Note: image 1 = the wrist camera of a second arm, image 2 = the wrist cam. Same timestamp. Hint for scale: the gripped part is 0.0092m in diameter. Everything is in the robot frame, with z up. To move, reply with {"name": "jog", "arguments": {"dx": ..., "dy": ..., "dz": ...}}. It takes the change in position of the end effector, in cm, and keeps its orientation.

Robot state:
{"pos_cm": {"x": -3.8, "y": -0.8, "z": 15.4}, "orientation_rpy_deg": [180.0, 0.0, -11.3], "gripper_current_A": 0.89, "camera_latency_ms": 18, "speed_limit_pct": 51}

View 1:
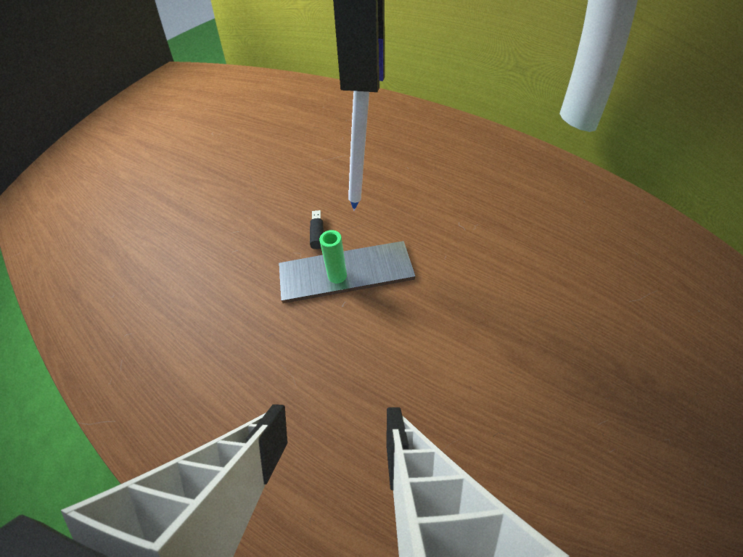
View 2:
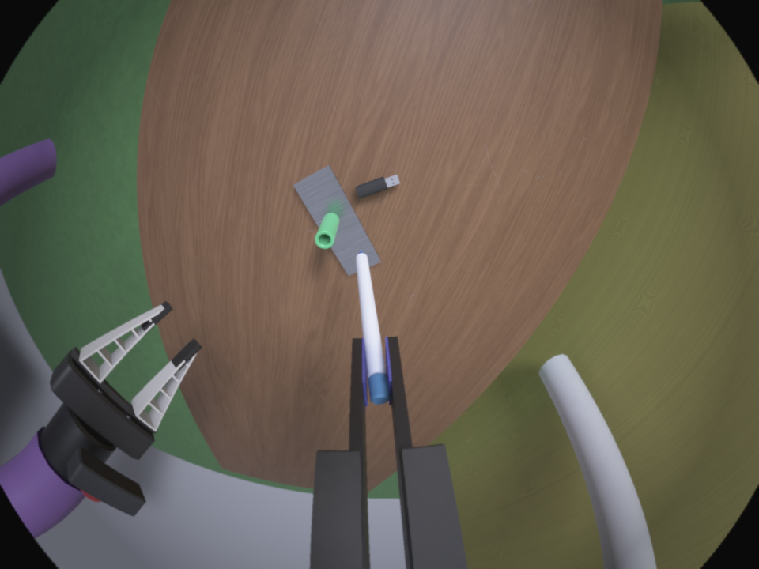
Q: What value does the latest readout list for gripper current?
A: 0.89 A
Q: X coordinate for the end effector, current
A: -3.8
